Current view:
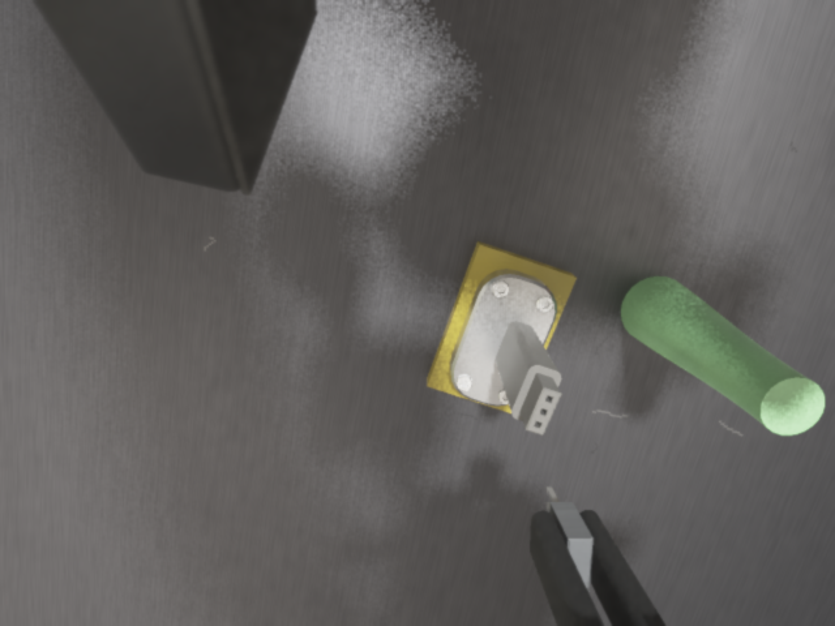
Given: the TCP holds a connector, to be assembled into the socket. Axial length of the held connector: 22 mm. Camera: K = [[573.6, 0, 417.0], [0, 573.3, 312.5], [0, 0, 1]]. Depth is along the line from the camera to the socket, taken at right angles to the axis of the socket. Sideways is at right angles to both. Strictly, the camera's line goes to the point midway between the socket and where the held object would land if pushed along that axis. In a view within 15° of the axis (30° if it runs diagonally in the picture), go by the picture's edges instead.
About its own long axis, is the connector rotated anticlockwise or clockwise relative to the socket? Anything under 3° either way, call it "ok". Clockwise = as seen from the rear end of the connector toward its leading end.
Anticlockwise
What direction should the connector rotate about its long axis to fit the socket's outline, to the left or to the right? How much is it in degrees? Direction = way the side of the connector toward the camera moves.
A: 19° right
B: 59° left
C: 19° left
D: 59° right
A
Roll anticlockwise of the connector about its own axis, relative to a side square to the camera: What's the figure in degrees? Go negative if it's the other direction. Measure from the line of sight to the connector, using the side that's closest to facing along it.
-26
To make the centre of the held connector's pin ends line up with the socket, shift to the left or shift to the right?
Right
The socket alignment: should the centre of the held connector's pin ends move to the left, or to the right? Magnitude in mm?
Right, 6.3 mm
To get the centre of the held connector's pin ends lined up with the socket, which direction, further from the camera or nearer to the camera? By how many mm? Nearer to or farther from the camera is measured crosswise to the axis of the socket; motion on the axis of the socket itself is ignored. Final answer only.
Nearer, 12.2 mm
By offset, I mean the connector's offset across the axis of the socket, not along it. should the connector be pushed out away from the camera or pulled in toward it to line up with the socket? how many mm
pulled in toward the camera, 12.2 mm
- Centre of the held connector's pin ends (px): (548, 504)
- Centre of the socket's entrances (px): (543, 412)
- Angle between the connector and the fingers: 0°
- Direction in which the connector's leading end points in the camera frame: [-0.03, -0.21, 0.98]
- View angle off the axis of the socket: 28°
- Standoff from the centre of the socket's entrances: 16.3 mm
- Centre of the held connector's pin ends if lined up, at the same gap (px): (558, 447)
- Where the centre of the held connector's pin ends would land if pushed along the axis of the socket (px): (534, 464)
